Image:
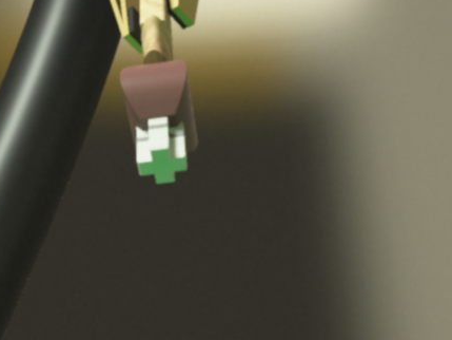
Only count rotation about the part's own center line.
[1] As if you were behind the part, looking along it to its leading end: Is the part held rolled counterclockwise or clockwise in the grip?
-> counterclockwise
